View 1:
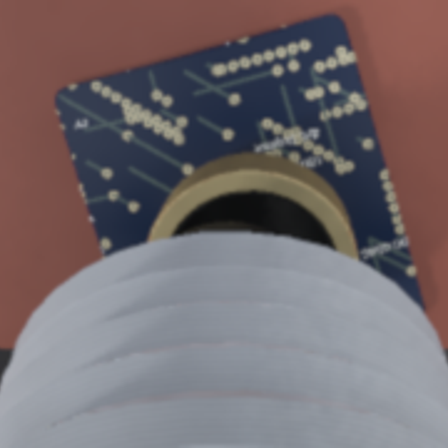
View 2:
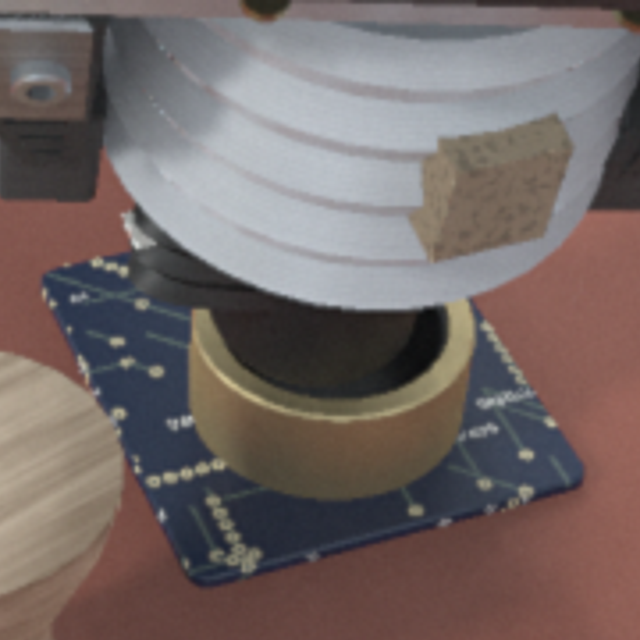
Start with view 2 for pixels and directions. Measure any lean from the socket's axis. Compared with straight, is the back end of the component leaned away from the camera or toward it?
Toward the camera
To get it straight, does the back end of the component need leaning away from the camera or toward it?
Away from the camera
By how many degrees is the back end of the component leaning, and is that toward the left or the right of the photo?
5°, toward the right.
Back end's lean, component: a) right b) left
a
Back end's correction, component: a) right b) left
b
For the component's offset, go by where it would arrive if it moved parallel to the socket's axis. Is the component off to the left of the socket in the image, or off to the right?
It's off to the left.
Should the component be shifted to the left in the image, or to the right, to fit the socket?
It should be shifted to the right.
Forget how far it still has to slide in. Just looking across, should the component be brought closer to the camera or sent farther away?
farther away
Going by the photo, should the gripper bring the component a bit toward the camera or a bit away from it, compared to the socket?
A bit away from the camera, 2.0 mm.
